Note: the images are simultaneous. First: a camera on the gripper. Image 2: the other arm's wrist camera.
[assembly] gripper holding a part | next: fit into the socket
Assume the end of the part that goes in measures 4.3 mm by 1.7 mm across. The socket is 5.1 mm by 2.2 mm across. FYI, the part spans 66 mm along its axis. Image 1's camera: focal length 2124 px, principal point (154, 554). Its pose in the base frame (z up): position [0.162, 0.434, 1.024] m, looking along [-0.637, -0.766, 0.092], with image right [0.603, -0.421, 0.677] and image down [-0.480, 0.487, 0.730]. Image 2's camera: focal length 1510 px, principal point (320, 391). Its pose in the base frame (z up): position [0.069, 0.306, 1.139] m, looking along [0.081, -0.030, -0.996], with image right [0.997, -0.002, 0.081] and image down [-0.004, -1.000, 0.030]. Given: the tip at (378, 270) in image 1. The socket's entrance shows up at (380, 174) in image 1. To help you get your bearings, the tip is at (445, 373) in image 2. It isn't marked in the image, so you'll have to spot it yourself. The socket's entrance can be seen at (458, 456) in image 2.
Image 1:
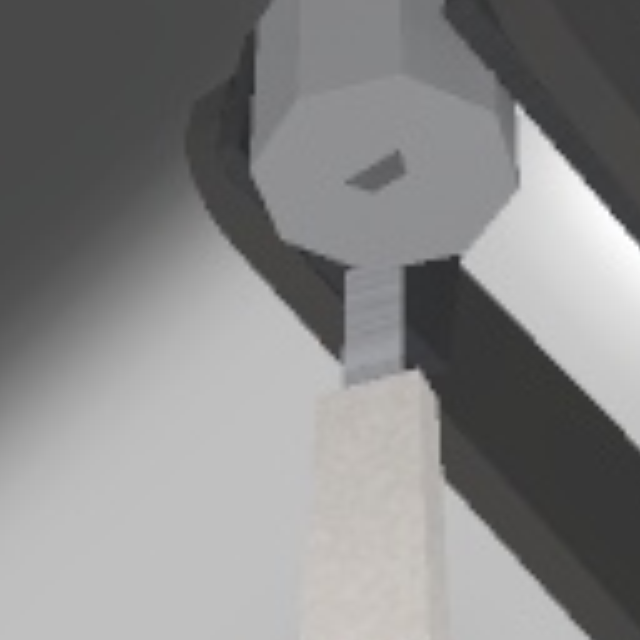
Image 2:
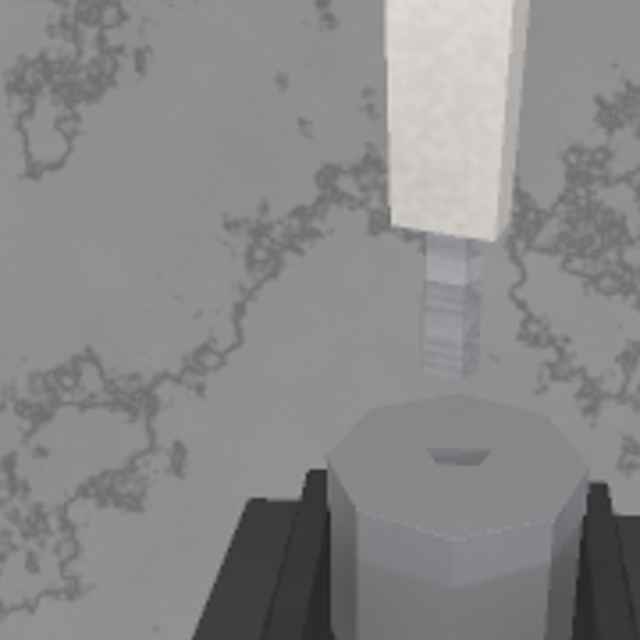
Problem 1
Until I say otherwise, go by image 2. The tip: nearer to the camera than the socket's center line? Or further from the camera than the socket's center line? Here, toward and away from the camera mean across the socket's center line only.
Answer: nearer
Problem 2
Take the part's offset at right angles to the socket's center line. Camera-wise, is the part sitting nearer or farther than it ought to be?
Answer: nearer
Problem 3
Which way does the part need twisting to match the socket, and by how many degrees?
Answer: Counterclockwise, 17°
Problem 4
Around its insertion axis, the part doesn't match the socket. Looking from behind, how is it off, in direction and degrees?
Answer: Clockwise by 17°
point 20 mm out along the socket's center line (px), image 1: (378, 386)
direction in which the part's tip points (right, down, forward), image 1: [0.07, -0.81, 0.59]
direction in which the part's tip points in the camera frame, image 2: [0.01, 0.86, 0.52]
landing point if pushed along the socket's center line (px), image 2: (442, 465)
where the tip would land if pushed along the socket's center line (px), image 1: (379, 191)
